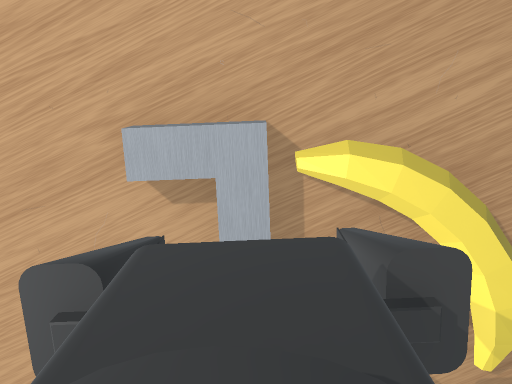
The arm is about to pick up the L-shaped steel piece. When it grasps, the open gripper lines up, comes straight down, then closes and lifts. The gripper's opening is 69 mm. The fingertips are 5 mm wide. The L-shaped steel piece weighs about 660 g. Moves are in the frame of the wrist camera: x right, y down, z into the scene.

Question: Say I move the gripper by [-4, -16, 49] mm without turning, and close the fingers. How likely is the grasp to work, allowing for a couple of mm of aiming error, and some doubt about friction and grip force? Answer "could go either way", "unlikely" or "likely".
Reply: unlikely

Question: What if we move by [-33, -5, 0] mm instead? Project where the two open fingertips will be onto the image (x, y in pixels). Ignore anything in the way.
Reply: [83, 227] and [254, 220]

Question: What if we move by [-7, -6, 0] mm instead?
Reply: [146, 226] and [317, 218]

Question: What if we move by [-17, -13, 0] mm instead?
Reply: [122, 209] and [293, 202]

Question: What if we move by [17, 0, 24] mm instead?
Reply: [212, 235] and [363, 228]

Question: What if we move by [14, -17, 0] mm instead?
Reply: [200, 199] and [372, 192]

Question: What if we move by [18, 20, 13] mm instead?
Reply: [212, 282] and [372, 276]

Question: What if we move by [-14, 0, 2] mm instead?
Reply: [131, 240] and [301, 233]
